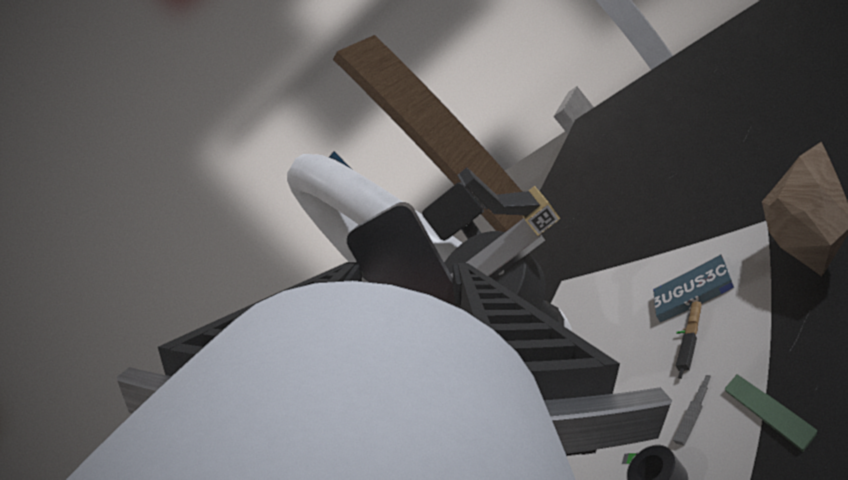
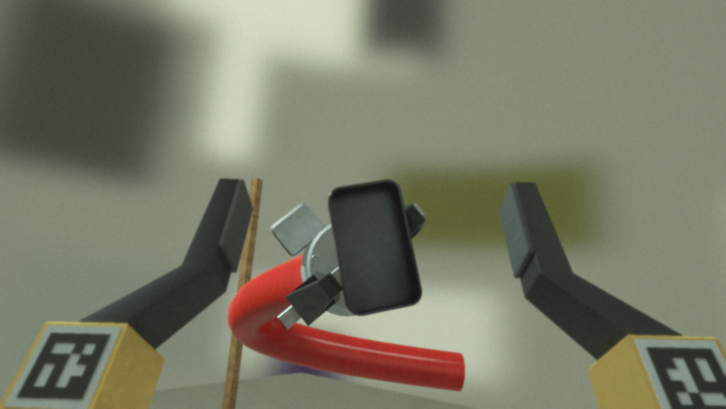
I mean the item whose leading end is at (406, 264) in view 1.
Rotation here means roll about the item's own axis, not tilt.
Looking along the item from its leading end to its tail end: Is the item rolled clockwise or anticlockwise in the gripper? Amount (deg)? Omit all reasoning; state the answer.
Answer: Clockwise, 29 degrees
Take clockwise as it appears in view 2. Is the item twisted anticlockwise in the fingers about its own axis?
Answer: No
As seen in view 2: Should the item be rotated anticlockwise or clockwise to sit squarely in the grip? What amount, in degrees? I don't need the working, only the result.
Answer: Anticlockwise, 29 degrees
